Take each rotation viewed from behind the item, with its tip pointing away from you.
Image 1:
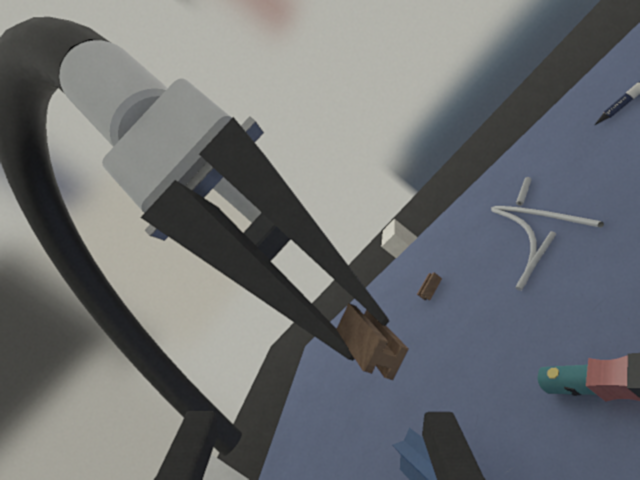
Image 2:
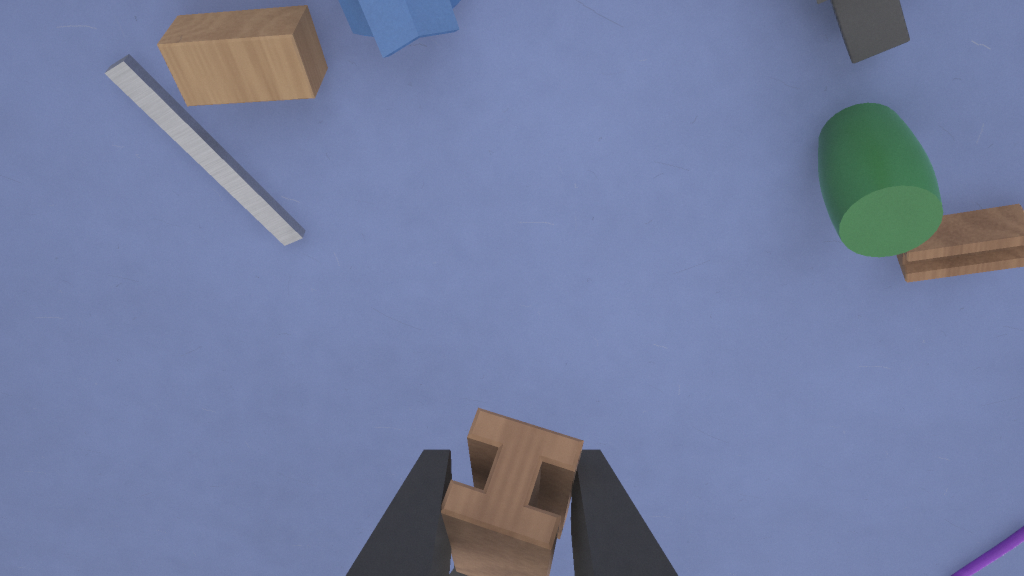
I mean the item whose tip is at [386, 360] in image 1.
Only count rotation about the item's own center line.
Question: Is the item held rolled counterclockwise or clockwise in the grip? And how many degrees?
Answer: Clockwise, 18.3 deg
